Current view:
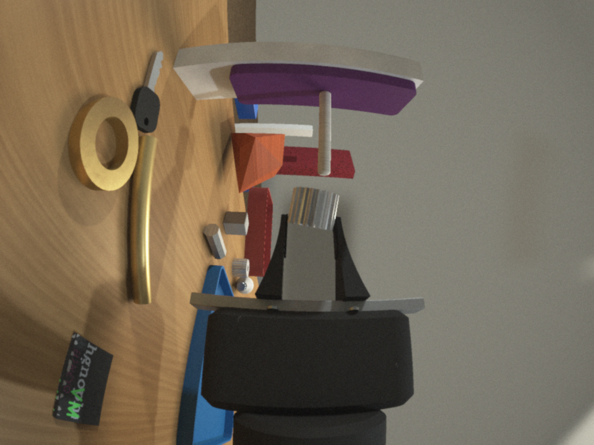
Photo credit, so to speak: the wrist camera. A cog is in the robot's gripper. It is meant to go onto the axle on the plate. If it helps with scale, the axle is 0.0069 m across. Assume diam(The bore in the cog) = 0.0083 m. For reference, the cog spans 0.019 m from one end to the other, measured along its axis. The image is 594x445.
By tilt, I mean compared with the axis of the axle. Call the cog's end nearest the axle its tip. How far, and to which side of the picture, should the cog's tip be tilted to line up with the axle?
8° to the left

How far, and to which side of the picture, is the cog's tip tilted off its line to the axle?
8° to the right

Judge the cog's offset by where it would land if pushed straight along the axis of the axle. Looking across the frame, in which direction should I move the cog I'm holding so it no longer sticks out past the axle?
To the right.

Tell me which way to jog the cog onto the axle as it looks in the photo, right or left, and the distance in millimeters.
Right, 3.7 millimeters
